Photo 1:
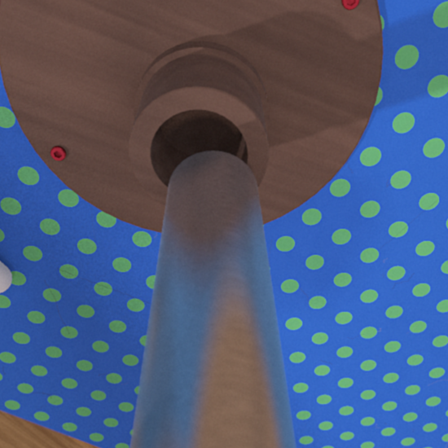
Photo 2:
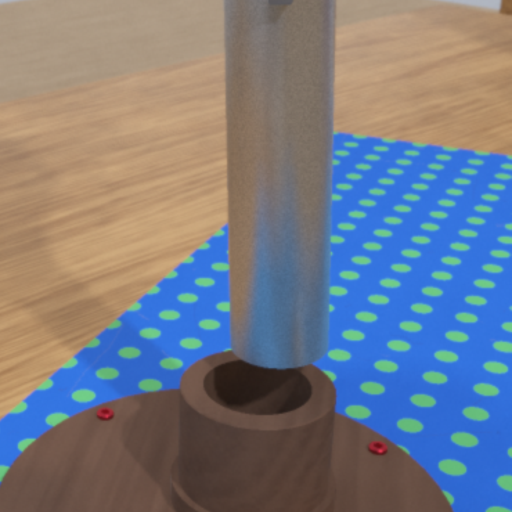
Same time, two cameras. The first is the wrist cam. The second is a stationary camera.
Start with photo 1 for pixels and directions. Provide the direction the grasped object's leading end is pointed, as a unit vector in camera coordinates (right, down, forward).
[-0.03, -0.58, 0.82]

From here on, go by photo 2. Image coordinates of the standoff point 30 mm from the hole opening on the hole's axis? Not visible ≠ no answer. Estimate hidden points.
(262, 283)

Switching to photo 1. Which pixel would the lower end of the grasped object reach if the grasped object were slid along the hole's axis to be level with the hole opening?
(213, 176)

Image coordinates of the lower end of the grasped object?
(213, 192)

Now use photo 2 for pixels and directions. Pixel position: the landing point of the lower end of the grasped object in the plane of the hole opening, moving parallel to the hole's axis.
(277, 376)

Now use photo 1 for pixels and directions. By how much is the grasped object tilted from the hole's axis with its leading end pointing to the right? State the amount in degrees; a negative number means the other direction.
0

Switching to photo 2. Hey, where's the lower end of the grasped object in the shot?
(279, 344)

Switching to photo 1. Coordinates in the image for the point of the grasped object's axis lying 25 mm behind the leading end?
(213, 239)

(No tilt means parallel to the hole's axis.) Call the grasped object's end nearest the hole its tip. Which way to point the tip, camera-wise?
Toward the camera.

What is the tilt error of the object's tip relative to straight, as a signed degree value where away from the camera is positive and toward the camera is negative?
+3°

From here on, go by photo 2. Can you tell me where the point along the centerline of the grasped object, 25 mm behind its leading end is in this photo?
(279, 258)

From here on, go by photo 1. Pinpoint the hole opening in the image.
(199, 156)

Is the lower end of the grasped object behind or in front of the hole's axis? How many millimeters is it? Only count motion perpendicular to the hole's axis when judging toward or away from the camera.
6 mm behind

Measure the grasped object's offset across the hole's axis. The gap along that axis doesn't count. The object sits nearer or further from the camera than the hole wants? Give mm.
Further, 6 mm.

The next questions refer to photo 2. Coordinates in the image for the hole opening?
(257, 385)

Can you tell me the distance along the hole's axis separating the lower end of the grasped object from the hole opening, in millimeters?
10

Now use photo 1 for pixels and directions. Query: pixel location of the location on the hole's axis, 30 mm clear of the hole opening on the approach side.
(195, 211)
